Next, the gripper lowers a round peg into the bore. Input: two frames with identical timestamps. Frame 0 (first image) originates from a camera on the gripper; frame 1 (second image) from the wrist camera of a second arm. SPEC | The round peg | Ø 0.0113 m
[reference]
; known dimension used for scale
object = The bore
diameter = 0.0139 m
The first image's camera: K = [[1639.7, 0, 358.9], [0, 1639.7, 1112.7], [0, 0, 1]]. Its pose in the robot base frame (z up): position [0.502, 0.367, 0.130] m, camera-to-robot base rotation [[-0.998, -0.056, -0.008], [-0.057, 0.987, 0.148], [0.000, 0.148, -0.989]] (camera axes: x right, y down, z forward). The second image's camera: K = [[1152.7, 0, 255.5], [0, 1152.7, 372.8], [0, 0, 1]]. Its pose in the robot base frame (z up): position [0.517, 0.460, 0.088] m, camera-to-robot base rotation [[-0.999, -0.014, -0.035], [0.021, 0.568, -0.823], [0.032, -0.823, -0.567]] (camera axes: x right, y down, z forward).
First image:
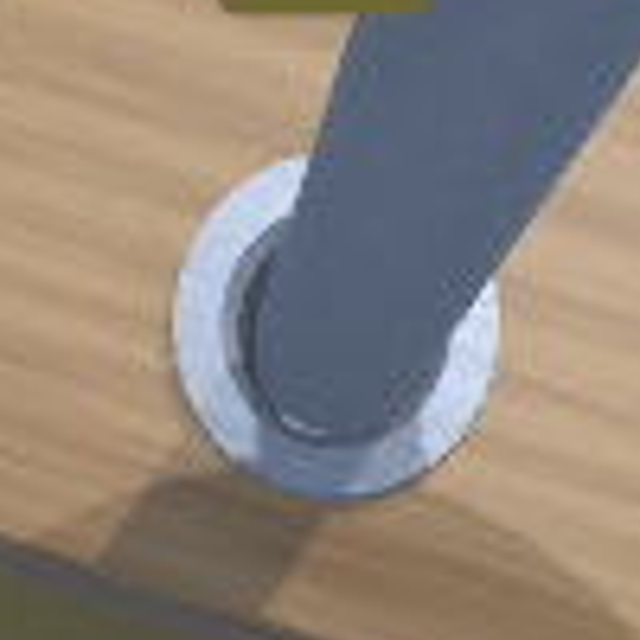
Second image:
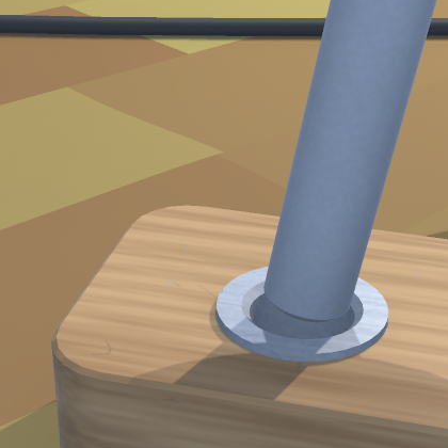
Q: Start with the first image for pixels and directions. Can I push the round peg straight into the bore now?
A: Not yet. Tilt the round peg's rear end 9° left, pivoting on its tip. Move the round peg 2 mm away from the camera. Then push it straight in.
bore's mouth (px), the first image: [335, 327]
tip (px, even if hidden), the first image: [335, 353]
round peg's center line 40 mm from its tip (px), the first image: [470, 78]
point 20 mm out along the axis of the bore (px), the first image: [330, 213]
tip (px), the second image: [305, 303]
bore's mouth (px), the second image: [302, 306]
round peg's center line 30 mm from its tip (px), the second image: [362, 80]
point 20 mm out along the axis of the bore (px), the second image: [311, 164]
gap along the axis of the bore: 2 mm
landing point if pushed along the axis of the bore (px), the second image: [304, 315]
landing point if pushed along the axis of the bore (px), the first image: [335, 361]
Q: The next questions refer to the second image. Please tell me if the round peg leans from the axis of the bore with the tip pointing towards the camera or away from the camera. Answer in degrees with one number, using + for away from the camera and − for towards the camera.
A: -1
